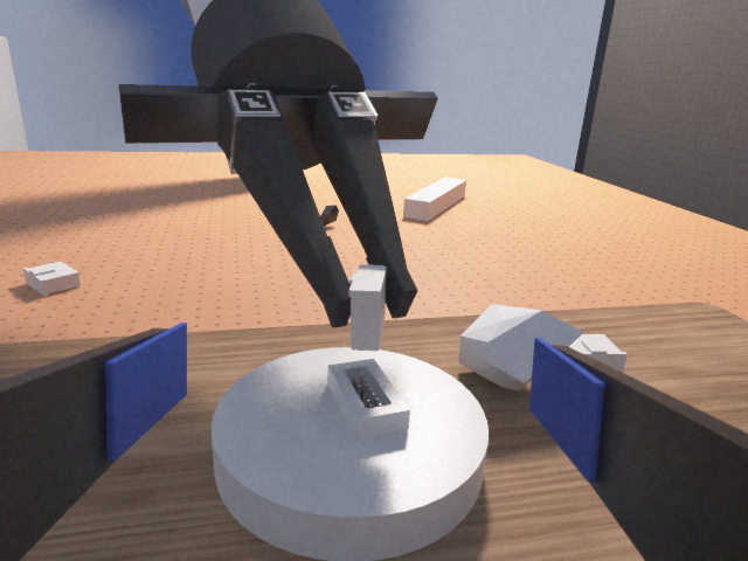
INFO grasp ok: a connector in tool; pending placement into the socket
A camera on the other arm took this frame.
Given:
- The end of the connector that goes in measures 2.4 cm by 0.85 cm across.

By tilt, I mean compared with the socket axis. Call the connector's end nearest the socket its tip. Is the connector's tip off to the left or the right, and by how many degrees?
The right, 2°
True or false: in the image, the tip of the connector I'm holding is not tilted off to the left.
True
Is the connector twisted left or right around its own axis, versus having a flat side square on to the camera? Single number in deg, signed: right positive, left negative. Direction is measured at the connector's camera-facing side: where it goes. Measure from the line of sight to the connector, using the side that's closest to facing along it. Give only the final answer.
-6
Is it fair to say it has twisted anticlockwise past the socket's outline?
No
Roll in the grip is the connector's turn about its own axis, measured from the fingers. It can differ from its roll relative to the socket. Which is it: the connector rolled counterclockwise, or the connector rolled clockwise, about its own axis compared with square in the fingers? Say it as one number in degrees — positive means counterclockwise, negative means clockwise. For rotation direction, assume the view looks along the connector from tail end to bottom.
-30
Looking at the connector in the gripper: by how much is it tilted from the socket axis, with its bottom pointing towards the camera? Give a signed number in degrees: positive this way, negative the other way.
3
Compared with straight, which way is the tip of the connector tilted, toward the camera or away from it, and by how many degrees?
Toward the camera, 3°
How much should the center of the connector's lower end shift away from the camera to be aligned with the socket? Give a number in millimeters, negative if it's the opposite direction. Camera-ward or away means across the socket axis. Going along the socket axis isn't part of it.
-0.1
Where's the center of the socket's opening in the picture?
[366, 386]
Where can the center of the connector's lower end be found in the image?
[368, 334]
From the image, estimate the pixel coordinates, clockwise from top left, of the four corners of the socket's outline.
[342, 369], [366, 365], [392, 404], [366, 408]
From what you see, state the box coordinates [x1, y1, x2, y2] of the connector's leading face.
[350, 319, 384, 351]
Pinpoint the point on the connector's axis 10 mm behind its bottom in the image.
[369, 305]
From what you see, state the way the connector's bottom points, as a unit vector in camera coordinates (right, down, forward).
[-0.01, 0.95, 0.32]
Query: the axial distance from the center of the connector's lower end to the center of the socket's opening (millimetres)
19.1 mm
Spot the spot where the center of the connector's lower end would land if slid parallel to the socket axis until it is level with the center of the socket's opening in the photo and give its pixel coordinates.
[366, 385]
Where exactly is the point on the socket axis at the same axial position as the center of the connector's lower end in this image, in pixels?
[368, 334]
